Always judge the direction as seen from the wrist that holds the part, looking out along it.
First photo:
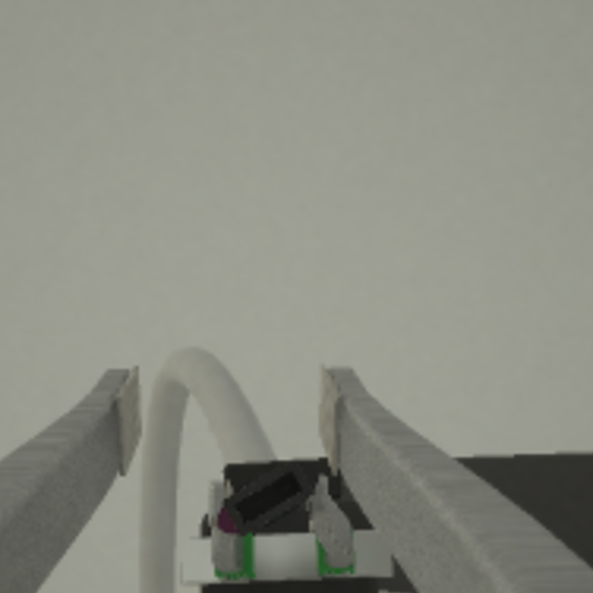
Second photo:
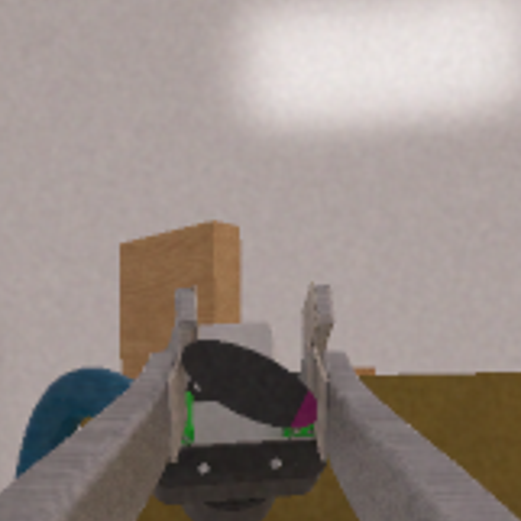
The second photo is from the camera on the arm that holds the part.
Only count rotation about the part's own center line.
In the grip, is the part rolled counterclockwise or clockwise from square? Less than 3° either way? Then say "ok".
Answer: Clockwise
